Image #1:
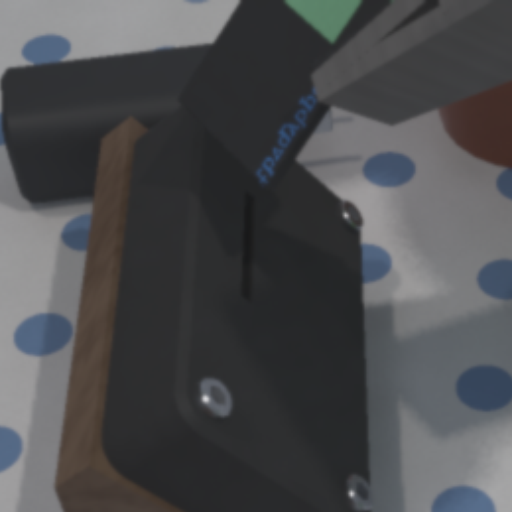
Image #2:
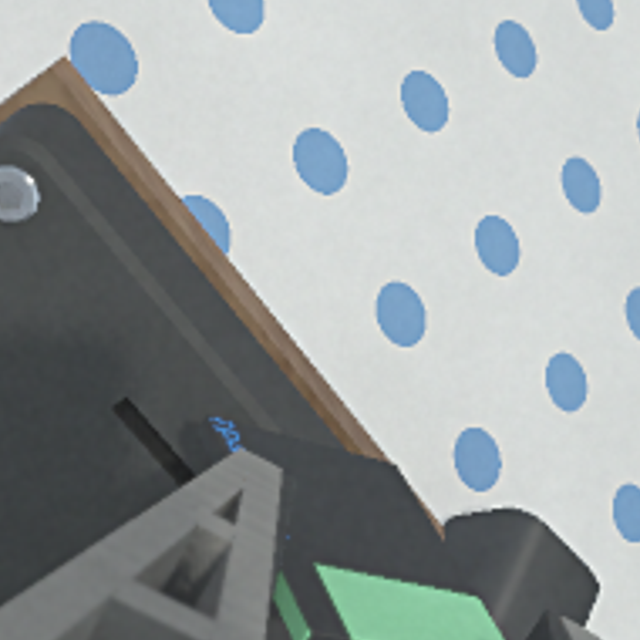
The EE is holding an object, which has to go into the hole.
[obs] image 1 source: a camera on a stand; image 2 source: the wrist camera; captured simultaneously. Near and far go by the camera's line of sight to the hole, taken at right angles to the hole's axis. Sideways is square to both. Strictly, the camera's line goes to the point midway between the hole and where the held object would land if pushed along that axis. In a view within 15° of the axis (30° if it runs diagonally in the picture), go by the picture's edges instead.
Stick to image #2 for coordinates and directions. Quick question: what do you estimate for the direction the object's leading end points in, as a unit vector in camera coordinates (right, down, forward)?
[-0.37, -0.59, 0.72]
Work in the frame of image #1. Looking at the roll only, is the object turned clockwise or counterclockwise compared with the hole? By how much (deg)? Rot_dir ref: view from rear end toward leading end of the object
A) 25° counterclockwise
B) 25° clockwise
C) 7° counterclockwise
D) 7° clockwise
A
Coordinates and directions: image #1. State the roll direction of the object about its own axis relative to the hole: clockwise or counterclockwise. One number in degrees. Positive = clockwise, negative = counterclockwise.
-25
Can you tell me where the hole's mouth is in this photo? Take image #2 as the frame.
(187, 480)
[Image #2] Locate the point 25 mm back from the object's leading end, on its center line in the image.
(386, 606)
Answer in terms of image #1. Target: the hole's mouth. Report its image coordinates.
(248, 245)
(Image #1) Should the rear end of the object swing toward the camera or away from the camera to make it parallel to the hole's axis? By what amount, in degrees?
Toward, 15°
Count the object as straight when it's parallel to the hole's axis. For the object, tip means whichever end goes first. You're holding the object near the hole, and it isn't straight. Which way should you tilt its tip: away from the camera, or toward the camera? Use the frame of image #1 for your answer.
away
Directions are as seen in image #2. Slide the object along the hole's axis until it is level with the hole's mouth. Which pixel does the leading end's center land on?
(305, 402)
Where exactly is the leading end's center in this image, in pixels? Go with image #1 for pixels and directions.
(224, 144)
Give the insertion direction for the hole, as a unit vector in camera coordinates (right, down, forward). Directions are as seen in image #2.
[-0.01, -0.42, 0.91]
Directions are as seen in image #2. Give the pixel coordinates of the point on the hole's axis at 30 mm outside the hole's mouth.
(149, 621)
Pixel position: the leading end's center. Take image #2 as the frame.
(300, 447)
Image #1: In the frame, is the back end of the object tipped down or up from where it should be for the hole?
up
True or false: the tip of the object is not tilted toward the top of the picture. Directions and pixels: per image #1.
True
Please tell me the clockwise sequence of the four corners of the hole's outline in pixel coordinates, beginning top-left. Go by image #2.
(110, 407), (126, 396), (260, 550), (244, 560)
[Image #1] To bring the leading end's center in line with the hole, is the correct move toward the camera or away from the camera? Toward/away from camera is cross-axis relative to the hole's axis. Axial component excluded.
Away
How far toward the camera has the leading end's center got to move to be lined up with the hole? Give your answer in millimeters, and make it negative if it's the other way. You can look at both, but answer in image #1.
-8.7
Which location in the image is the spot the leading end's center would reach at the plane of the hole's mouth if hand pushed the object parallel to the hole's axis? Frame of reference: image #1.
(170, 184)
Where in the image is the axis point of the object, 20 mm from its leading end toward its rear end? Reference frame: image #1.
(298, 31)
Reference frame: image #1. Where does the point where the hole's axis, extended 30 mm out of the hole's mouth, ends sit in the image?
(390, 149)
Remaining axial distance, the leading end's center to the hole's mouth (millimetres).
11.6 mm
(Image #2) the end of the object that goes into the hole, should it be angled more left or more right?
right
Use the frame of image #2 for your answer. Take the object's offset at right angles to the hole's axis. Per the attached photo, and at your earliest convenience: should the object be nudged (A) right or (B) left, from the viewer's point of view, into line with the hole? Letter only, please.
B
